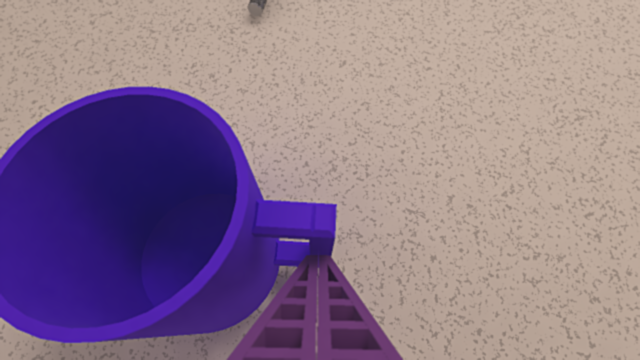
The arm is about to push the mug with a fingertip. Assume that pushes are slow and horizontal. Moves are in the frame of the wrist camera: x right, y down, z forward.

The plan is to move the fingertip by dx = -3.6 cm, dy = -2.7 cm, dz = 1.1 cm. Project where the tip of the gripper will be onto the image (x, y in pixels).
(236, 205)

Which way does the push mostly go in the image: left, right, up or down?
left

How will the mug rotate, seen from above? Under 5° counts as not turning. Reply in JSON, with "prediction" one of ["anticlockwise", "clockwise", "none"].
{"prediction": "anticlockwise"}
